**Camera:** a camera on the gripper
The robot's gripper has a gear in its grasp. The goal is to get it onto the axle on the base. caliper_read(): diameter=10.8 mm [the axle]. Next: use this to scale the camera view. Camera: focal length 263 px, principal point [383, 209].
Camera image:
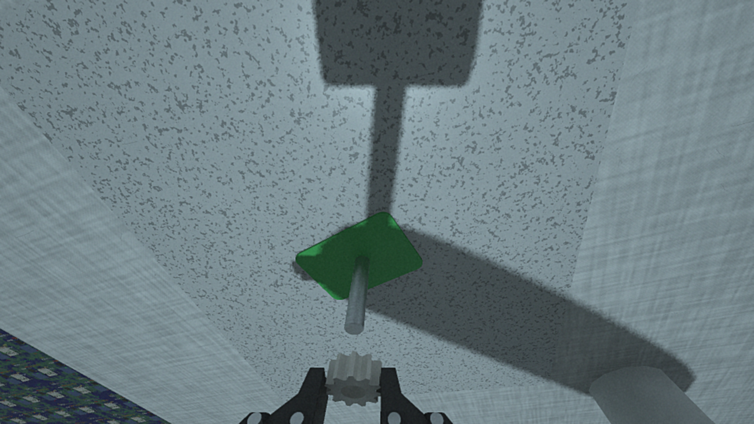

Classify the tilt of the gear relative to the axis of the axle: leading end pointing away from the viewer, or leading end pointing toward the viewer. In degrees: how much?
2° away
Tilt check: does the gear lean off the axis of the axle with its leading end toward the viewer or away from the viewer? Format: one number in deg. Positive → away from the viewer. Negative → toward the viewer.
2
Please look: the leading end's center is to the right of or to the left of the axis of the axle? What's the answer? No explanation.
right
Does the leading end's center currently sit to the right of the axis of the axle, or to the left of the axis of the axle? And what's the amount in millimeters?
3.5 mm right
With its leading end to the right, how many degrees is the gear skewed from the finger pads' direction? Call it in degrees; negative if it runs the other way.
2
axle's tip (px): [353, 329]
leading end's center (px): [356, 367]
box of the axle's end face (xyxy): [345, 324, 362, 335]
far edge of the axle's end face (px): [353, 334]
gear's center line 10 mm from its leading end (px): [353, 390]
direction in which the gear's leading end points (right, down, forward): [0.04, -0.50, 0.86]
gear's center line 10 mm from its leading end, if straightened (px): [354, 390]
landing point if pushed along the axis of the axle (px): [360, 330]
